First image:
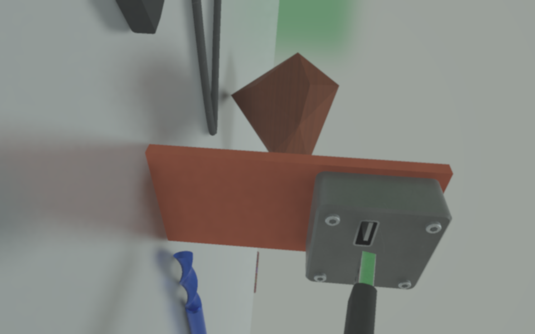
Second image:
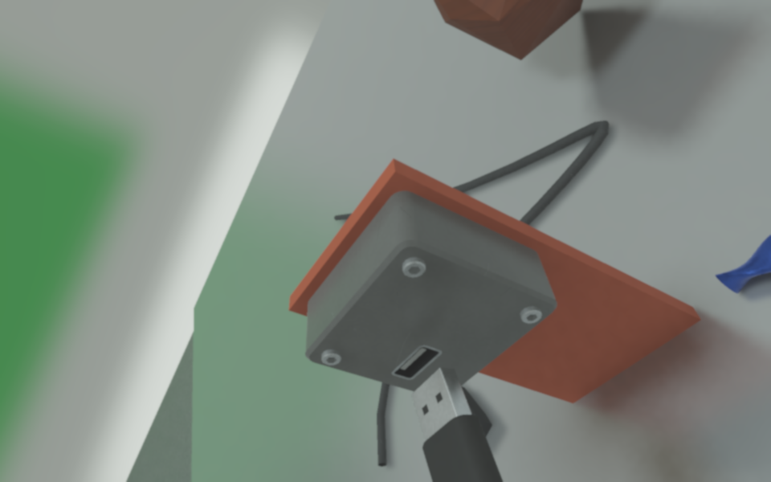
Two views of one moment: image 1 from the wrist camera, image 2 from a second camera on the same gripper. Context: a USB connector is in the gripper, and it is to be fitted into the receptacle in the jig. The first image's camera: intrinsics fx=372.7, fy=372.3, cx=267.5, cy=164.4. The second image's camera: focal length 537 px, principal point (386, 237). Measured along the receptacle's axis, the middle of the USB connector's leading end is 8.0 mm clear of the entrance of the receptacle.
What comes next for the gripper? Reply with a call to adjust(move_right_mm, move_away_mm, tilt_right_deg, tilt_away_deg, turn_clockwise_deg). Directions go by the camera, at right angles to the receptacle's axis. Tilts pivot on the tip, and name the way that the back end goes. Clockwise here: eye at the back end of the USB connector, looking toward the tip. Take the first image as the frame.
adjust(1.4, -4.6, 11, 1, 0)
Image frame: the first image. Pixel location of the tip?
(365, 262)
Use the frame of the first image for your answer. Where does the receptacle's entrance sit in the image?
(365, 233)
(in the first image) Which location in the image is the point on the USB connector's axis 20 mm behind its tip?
(359, 320)
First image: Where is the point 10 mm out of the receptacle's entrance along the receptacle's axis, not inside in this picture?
(369, 259)
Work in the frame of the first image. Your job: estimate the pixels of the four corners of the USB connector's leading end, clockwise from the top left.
(362, 250), (376, 253), (368, 273), (355, 269)
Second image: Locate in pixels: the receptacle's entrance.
(416, 362)
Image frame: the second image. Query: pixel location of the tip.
(432, 381)
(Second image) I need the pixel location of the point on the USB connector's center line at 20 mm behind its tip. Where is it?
(461, 467)
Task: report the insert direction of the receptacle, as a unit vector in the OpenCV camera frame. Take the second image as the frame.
[-0.07, -0.68, 0.73]
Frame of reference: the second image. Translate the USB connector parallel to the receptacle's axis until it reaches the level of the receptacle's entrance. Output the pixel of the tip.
(427, 352)
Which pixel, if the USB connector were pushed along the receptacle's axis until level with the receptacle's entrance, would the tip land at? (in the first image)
(362, 242)
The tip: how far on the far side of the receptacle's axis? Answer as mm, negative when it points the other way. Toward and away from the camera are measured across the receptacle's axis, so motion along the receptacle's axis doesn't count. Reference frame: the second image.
-3.6
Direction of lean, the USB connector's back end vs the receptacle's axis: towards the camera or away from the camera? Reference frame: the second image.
Away
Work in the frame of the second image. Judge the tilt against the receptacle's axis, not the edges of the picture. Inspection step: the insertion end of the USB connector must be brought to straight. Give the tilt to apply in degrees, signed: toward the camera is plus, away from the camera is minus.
-5°
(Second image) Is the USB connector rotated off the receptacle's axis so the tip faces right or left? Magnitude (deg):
Left, 10 degrees
